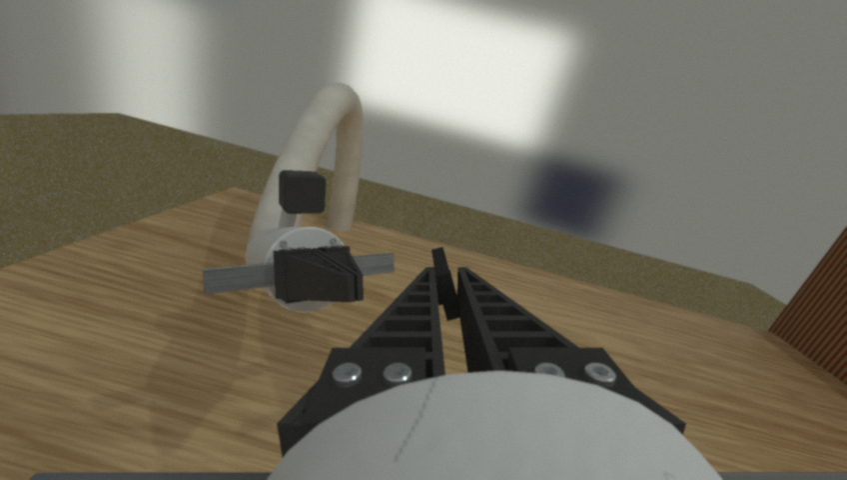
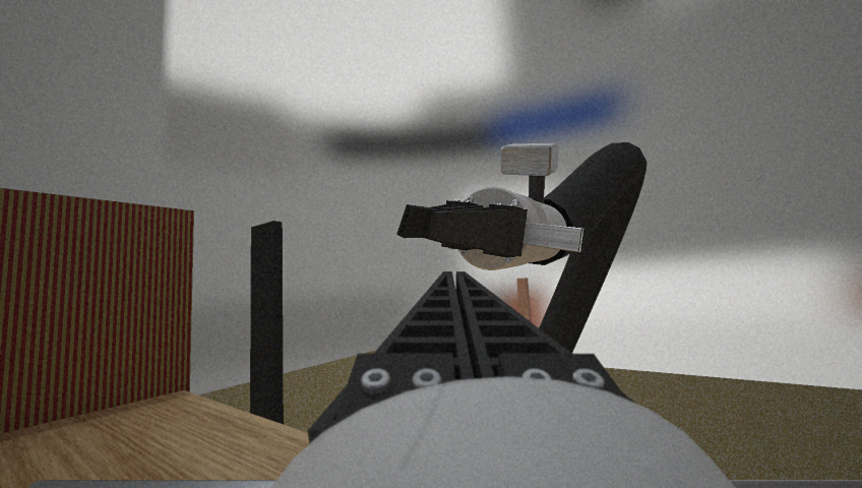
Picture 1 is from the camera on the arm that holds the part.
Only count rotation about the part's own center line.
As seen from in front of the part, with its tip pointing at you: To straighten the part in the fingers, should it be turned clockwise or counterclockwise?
Counterclockwise
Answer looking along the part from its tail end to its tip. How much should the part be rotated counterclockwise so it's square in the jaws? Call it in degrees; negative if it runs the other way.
-15
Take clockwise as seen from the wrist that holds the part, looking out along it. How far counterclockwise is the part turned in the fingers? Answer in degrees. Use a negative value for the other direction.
15
